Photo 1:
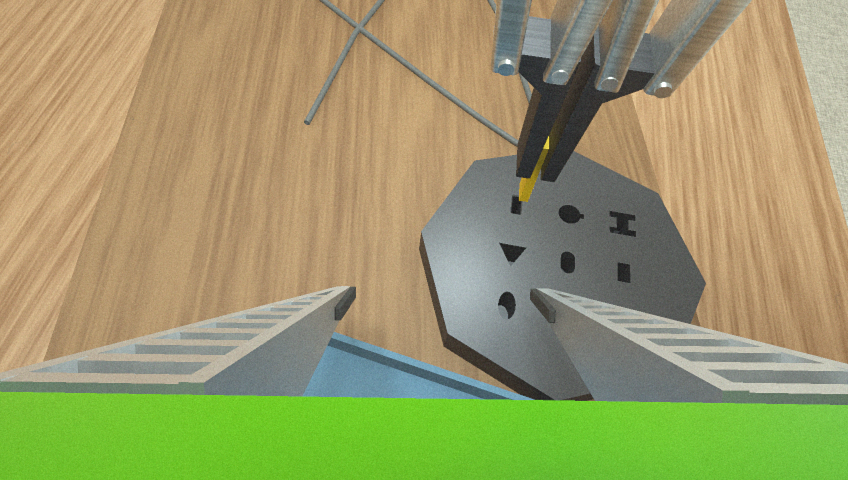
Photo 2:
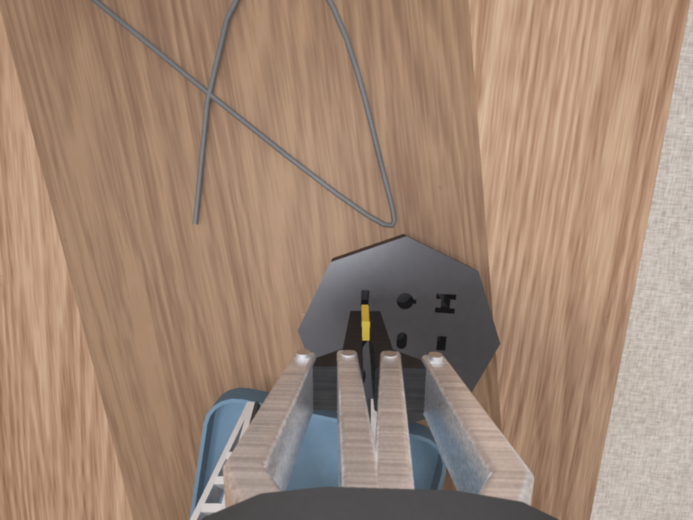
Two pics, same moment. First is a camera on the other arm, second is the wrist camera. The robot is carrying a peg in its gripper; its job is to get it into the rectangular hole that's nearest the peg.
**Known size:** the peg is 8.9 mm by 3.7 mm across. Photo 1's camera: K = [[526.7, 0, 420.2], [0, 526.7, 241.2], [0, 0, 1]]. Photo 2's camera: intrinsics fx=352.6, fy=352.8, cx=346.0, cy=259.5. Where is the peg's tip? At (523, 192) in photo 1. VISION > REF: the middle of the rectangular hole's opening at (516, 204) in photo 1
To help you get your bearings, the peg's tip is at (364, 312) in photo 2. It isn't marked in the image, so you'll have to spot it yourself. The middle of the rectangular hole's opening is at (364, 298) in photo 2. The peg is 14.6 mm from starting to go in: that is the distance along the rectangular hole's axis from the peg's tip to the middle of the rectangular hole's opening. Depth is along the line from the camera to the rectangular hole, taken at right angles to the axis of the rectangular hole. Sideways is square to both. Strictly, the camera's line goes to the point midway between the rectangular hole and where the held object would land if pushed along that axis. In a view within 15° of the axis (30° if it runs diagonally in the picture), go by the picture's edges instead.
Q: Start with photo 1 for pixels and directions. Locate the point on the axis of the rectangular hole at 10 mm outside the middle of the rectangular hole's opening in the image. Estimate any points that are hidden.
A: (522, 191)
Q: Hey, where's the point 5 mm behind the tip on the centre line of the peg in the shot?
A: (526, 185)
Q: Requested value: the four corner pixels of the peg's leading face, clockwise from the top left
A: (519, 183), (528, 184), (528, 202), (518, 200)
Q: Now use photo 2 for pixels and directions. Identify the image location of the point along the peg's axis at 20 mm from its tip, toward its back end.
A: (365, 323)
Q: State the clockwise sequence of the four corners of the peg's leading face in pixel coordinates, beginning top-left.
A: (361, 304), (368, 304), (368, 320), (361, 320)
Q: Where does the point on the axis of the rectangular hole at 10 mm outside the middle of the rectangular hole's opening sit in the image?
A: (365, 303)
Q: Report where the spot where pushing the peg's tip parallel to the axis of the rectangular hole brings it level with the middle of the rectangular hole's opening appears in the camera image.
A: (364, 305)
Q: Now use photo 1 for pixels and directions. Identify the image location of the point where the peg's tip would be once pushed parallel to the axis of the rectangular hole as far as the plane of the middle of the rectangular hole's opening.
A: (515, 212)
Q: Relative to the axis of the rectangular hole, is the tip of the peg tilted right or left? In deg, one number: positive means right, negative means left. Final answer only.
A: 1
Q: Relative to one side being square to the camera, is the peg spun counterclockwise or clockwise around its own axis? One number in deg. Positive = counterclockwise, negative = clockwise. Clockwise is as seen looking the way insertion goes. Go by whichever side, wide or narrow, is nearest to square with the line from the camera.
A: 15
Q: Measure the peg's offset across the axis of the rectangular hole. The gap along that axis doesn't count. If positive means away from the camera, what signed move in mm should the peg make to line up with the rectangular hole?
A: +3.9 mm
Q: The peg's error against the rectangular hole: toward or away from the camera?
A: Toward
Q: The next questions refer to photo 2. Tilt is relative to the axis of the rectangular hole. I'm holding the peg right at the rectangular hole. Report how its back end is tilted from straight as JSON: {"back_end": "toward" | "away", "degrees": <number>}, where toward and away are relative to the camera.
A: {"back_end": "toward", "degrees": 2}
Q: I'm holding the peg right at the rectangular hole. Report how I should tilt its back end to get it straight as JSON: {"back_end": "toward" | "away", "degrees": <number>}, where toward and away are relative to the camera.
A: {"back_end": "away", "degrees": 2}
